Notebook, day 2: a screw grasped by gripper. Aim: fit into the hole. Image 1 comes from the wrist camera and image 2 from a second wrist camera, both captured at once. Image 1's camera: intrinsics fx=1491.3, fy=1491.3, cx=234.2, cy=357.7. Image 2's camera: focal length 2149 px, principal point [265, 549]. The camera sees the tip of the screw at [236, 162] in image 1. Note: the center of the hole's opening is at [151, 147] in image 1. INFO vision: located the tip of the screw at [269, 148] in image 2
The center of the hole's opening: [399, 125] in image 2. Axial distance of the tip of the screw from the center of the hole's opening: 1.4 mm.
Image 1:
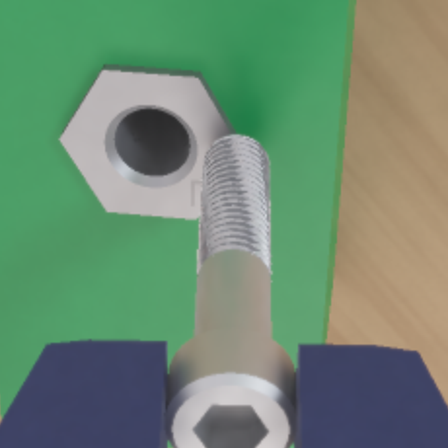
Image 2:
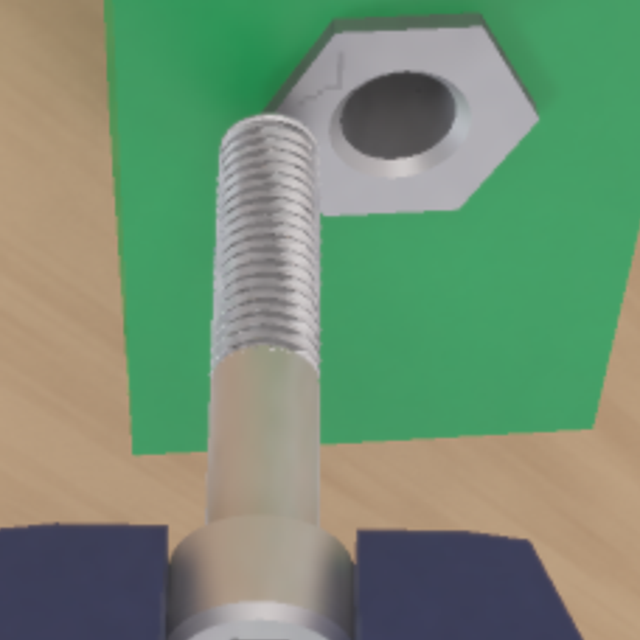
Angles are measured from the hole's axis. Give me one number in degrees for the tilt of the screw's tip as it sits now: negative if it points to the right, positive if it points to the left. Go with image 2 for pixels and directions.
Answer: -6°
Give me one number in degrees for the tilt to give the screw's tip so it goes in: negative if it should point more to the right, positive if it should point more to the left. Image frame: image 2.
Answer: +6°
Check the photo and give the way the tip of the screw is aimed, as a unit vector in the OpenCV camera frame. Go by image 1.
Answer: [0.01, -0.62, 0.79]
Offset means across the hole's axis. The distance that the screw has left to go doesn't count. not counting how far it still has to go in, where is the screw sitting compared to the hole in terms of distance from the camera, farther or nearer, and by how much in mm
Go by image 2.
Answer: nearer, 1.3 mm
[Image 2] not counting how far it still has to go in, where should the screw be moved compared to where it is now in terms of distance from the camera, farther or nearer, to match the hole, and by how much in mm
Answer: farther, 1.3 mm
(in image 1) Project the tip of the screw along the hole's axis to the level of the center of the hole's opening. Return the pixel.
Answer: [238, 154]
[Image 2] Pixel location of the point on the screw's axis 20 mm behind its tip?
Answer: [264, 411]
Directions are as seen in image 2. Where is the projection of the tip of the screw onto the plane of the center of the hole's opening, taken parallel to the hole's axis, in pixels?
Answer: [267, 132]
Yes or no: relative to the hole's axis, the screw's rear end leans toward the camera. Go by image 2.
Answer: yes
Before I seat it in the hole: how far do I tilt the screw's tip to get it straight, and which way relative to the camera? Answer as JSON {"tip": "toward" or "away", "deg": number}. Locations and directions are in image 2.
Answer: {"tip": "toward", "deg": 2}
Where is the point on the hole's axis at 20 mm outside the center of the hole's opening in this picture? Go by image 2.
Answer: [447, 384]
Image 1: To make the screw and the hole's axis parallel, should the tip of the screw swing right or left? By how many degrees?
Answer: right, 6°
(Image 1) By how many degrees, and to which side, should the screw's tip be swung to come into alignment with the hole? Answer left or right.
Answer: 6 degrees, right
